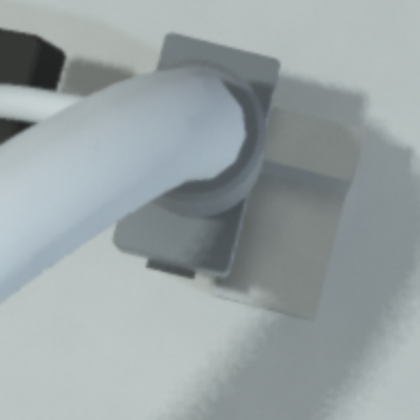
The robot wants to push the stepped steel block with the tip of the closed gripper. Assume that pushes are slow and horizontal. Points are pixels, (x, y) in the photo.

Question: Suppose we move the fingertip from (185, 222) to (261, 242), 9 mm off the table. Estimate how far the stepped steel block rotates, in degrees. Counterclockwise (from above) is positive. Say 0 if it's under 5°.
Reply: 20
